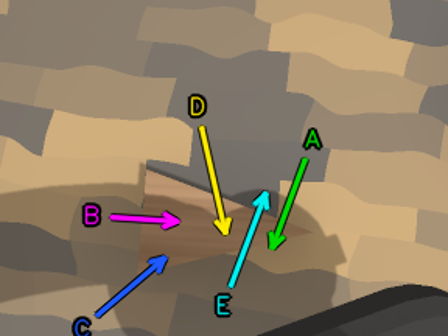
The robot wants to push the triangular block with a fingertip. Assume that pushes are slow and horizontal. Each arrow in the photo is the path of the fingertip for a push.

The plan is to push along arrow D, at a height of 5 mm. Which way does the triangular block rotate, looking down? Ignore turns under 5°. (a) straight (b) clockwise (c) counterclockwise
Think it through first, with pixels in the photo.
The push goes from [201, 127] to [225, 232].
In the photo, it goes mostly down.
The center of mass is at [202, 224].
The push's line passes right of the center of mass.
Pushing down, right of the center of mass, turns it clockwise.
Answer: b
